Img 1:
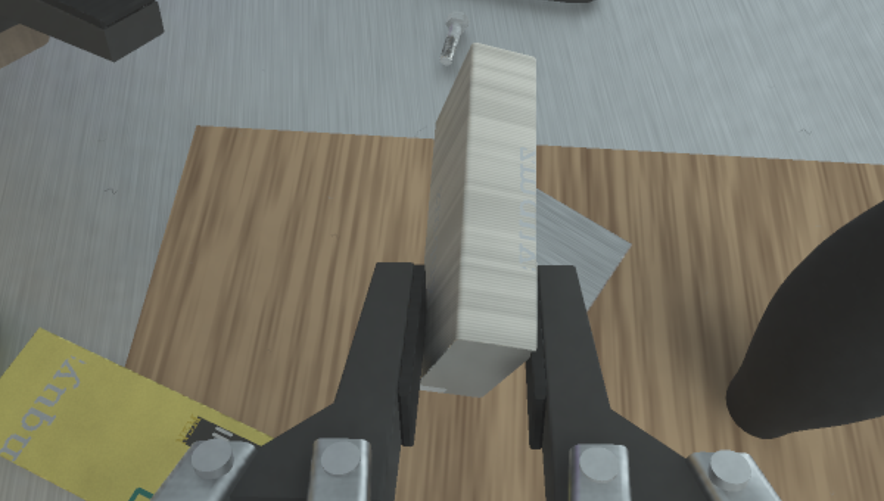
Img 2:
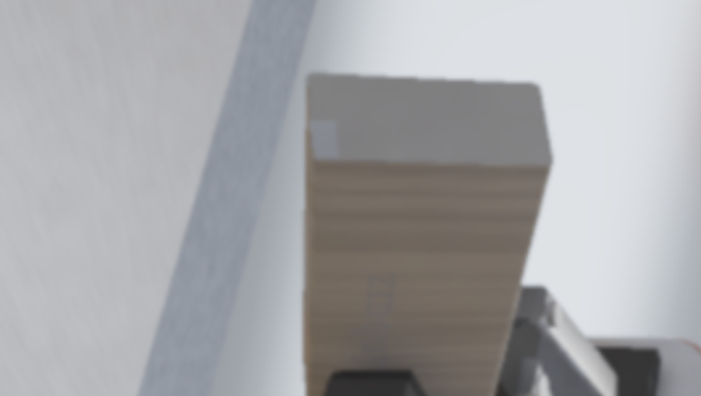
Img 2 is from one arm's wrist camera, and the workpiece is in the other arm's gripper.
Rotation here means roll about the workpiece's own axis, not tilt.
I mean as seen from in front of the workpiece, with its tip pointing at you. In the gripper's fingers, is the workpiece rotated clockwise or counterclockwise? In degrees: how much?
counterclockwise, 18°

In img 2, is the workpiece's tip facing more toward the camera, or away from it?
toward

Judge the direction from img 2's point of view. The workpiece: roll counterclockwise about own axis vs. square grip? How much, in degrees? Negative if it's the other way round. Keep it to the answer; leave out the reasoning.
18

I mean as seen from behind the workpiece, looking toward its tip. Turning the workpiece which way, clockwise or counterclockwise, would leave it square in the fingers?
counterclockwise

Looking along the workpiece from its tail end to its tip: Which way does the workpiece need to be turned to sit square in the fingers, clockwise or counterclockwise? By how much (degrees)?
counterclockwise, 18°
